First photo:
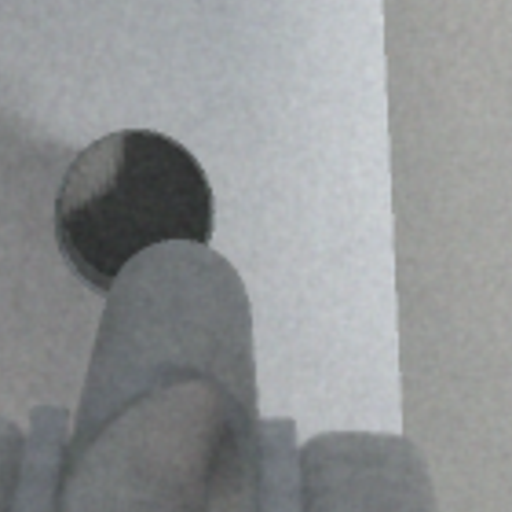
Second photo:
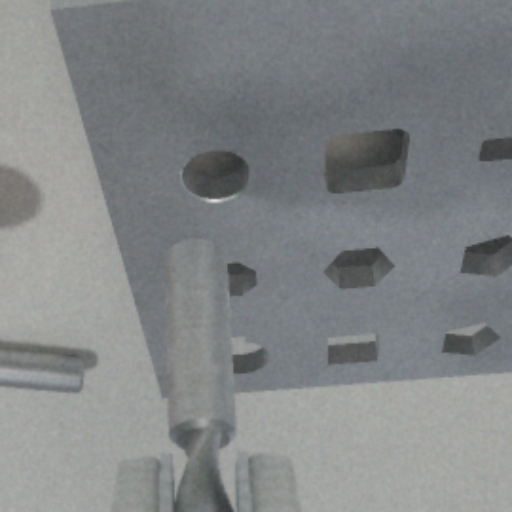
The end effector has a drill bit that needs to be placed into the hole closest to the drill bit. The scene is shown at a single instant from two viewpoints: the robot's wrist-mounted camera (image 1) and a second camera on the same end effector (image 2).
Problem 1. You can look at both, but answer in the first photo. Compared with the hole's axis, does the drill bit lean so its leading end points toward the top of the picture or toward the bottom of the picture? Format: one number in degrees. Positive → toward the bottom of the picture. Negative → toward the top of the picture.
1
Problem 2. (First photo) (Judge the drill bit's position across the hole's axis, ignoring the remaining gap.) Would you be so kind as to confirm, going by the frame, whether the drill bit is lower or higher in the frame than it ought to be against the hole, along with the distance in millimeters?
Lower, 3 mm
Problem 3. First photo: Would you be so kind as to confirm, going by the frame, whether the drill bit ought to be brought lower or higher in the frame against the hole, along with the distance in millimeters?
Higher, 3 mm
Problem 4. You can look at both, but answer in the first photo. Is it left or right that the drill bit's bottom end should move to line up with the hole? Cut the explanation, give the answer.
left
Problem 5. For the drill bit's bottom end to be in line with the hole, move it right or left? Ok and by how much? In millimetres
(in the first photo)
4 mm left
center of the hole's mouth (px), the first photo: (134, 215)
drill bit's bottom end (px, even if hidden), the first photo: (177, 317)
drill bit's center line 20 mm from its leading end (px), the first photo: (170, 400)
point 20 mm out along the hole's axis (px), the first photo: (123, 272)
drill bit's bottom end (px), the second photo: (196, 254)
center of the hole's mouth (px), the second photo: (216, 177)
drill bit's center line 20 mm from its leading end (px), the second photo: (199, 359)
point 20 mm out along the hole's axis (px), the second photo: (219, 270)
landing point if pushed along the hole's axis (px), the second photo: (193, 166)
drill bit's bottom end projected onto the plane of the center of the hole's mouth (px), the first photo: (180, 257)
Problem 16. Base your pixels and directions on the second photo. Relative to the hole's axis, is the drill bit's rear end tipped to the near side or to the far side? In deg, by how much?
1° to the far side
